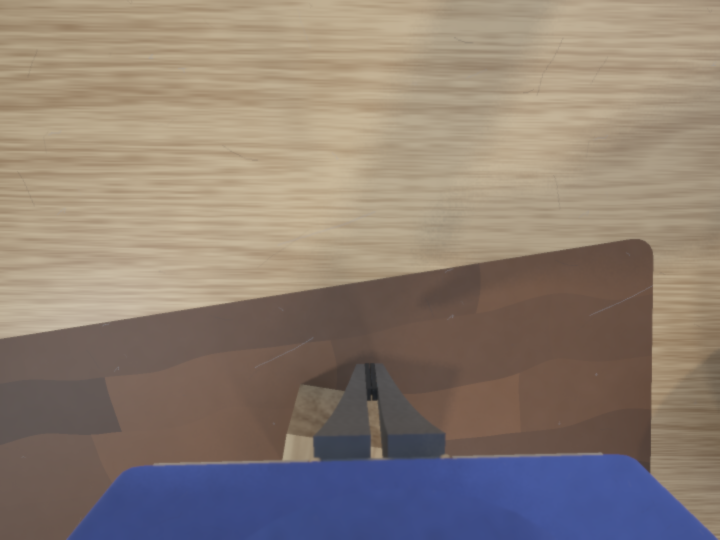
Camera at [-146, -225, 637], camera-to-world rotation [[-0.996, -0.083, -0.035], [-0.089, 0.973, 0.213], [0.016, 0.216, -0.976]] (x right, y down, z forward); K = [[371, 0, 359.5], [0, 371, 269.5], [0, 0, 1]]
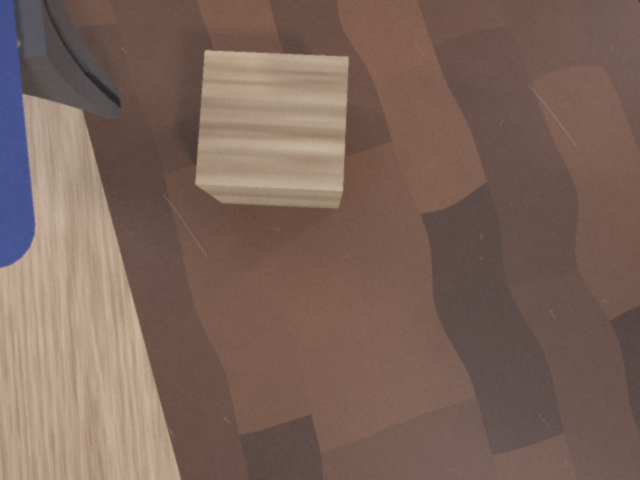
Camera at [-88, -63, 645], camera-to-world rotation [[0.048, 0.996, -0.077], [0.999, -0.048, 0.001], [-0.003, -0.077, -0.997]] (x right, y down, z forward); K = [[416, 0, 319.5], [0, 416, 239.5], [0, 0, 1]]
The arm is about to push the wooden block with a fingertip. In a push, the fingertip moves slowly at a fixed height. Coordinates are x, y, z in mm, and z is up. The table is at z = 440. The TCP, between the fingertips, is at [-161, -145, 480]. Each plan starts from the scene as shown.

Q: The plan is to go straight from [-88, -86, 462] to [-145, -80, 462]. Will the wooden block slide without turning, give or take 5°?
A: Yes

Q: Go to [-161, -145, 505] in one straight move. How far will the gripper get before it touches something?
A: All the way

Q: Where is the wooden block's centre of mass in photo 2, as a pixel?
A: [278, 137]
